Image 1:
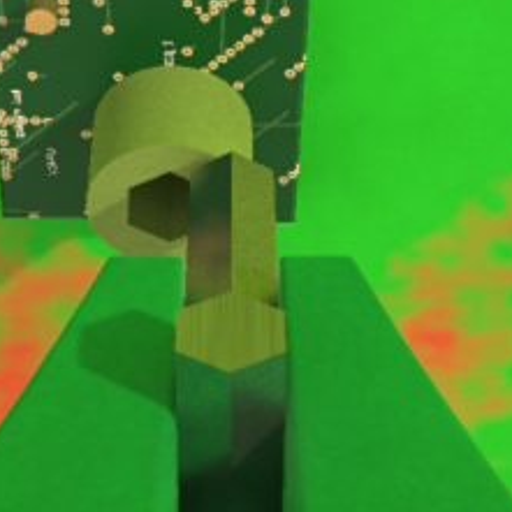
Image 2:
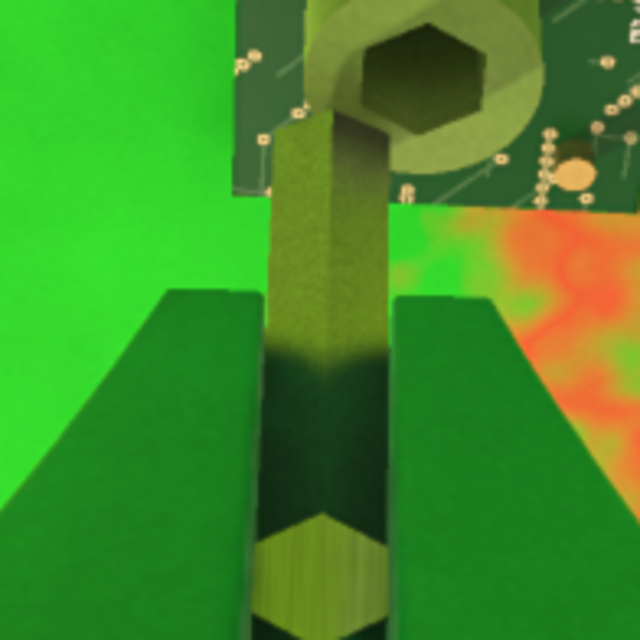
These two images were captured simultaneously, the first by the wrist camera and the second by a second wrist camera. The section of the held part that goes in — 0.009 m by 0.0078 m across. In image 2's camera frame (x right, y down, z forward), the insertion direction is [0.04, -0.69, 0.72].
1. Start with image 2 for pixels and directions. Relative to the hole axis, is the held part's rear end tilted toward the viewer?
No

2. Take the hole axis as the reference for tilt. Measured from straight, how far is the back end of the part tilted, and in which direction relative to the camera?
9°, away from the camera

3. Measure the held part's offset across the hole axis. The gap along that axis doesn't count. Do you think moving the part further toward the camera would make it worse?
No

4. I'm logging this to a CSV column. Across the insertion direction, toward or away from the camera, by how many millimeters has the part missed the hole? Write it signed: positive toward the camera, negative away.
-4.3

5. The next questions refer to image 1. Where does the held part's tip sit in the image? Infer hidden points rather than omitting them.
(232,187)

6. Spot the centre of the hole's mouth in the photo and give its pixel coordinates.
(169,207)

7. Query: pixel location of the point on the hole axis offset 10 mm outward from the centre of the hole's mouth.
(166,283)

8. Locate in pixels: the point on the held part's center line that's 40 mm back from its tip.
(230,493)

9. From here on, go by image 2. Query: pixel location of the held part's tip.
(331,148)

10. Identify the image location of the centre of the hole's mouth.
(422,80)

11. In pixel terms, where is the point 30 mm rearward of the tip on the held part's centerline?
(321,517)

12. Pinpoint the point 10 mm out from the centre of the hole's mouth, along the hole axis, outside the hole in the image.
(424,174)

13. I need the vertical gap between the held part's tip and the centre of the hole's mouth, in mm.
2.0 mm

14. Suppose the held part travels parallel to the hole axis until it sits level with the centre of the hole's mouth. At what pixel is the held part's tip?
(331,130)

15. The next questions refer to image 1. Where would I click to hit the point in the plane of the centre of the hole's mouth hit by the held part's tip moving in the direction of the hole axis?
(232,173)

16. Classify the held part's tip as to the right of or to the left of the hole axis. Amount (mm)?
Right, 6.0 mm

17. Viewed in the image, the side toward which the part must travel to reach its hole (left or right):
Left
